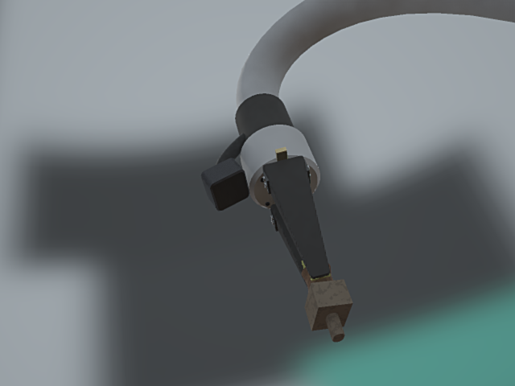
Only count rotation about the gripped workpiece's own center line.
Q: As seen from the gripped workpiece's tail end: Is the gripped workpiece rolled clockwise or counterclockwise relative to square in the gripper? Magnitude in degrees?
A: 13° counterclockwise
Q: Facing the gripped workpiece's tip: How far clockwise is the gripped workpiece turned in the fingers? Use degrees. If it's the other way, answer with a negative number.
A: +13
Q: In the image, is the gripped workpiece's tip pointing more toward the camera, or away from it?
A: Toward
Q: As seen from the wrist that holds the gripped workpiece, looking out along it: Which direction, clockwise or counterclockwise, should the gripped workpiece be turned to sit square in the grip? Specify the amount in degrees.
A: 13° clockwise
